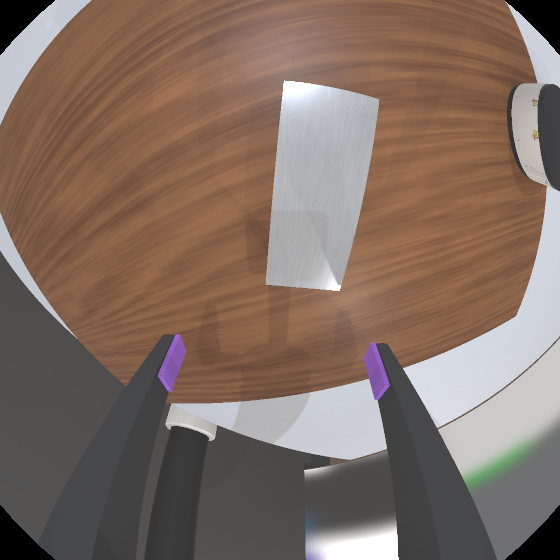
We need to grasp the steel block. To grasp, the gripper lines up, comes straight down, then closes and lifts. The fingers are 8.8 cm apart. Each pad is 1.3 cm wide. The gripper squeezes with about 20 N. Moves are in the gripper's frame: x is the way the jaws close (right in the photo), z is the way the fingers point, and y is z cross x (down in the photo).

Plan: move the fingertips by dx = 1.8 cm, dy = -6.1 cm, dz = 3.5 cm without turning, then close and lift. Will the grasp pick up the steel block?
Yes

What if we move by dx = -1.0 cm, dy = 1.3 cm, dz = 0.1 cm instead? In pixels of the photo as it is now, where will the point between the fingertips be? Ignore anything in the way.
(255, 364)

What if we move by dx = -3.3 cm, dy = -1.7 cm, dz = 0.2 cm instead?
(198, 316)

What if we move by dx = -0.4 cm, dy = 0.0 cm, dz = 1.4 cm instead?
(268, 328)

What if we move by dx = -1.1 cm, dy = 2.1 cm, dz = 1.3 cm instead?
(256, 355)

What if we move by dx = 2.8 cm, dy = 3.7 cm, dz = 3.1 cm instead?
(316, 350)

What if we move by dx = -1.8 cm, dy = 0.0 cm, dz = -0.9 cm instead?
(232, 364)

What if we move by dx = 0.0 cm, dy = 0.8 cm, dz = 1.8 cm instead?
(275, 333)

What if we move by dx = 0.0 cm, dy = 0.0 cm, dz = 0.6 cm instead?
(275, 340)
